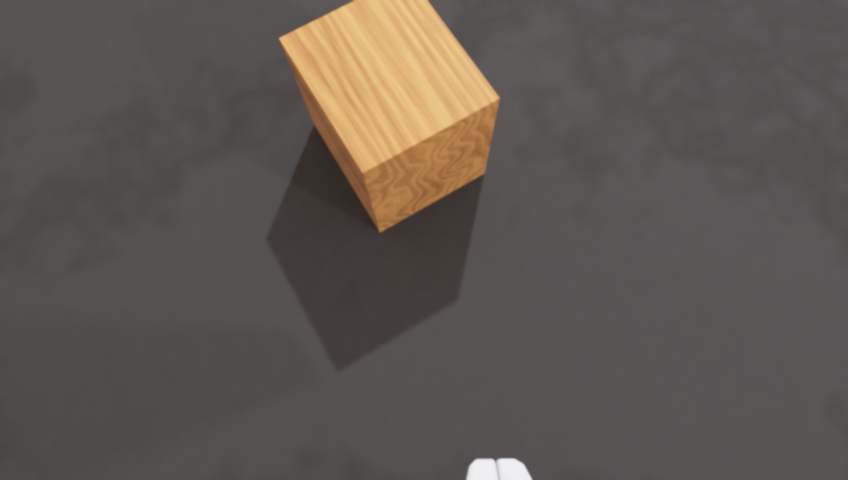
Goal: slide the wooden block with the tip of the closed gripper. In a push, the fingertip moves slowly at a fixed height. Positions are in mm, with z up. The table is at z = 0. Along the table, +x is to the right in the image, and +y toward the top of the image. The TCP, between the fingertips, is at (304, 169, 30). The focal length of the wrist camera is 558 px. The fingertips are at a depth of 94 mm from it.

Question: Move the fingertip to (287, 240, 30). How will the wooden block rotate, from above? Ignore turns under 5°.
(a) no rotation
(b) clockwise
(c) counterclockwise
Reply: a
